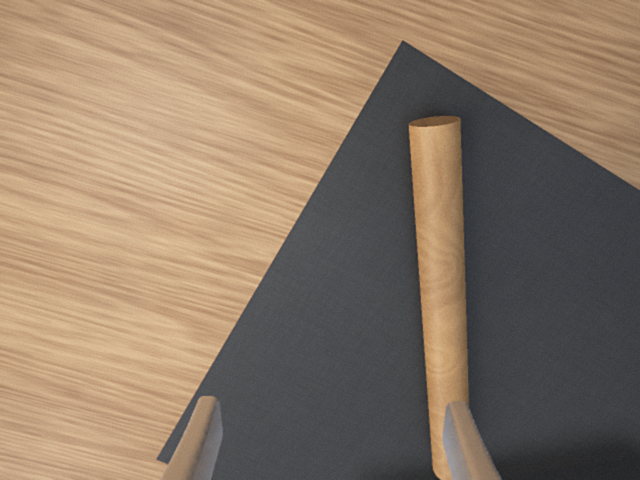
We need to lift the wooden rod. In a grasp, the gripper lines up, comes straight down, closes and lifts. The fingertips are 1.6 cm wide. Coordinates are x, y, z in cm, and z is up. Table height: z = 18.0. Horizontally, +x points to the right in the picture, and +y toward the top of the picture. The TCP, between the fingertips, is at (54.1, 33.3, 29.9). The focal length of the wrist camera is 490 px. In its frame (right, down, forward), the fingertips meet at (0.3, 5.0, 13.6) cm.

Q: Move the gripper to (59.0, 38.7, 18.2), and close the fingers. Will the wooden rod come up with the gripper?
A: Yes.

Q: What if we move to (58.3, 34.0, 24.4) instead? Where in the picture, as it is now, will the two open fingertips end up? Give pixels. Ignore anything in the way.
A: (363, 299) and (530, 301)

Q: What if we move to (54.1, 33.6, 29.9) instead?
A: (220, 409) and (445, 414)
